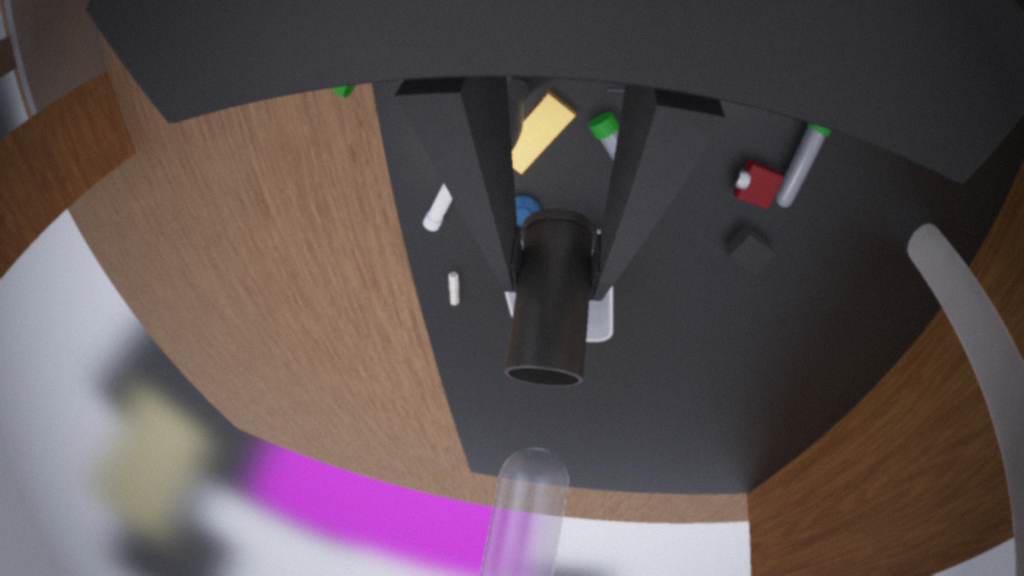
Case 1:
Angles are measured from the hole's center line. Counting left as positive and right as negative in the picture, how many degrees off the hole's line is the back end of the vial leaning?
2°

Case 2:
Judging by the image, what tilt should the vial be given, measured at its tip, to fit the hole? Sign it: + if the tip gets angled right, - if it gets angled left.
-2°

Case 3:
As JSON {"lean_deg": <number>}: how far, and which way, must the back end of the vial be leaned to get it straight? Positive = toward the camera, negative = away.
{"lean_deg": -4}

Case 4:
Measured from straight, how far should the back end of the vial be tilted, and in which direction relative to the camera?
4°, away from the camera

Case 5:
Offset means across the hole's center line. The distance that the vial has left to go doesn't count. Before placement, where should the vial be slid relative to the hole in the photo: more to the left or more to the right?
It should be slid more to the left.
